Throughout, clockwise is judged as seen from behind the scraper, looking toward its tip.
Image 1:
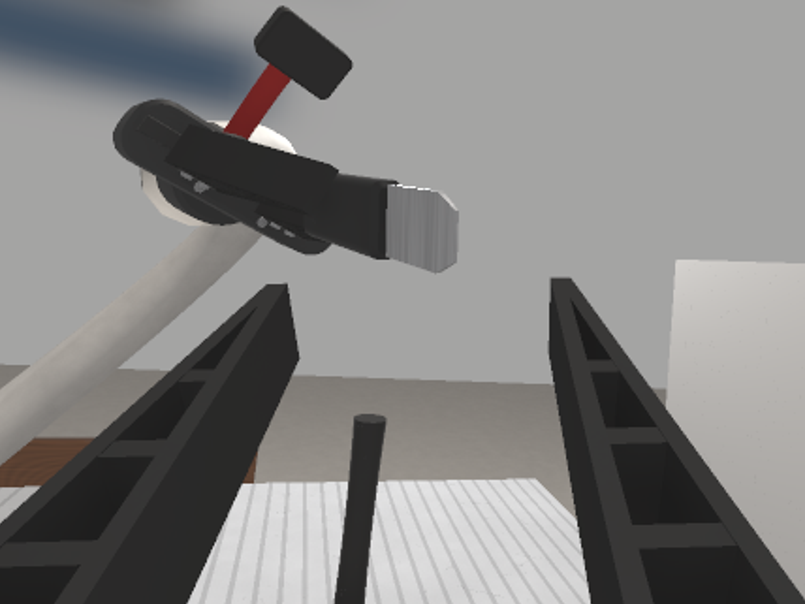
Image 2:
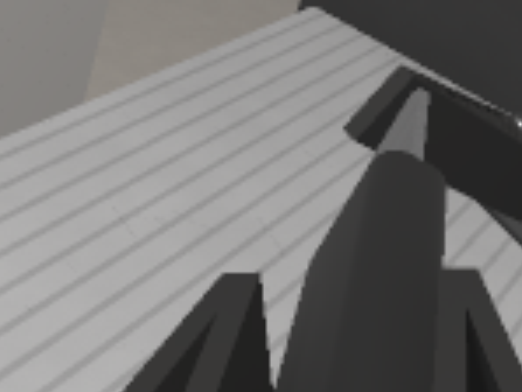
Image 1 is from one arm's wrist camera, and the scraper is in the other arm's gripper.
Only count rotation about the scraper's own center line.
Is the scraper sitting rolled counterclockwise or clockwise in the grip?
Clockwise
